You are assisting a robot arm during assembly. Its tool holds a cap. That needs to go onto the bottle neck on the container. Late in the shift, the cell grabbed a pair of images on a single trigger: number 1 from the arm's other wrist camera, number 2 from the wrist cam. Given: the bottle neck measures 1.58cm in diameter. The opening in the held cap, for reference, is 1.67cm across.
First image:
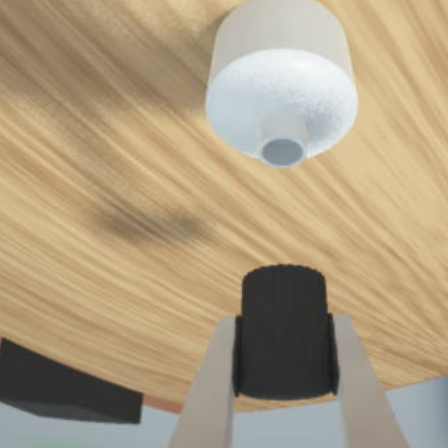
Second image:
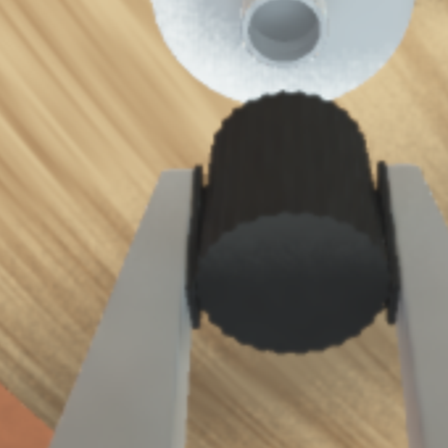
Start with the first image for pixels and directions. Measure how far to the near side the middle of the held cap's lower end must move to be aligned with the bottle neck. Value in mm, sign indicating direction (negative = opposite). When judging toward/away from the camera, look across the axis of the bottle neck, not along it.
-0.1
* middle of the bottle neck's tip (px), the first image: (282, 152)
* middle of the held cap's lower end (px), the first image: (283, 282)
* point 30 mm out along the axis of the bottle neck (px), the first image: (283, 235)
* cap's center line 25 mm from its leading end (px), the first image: (285, 375)
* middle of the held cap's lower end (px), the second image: (289, 156)
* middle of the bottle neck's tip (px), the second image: (284, 30)
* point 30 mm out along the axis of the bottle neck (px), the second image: (286, 108)
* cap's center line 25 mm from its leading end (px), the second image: (292, 265)
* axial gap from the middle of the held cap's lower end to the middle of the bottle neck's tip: 44.4 mm
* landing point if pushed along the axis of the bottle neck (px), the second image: (285, 30)
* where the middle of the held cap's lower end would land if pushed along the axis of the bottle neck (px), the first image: (281, 152)
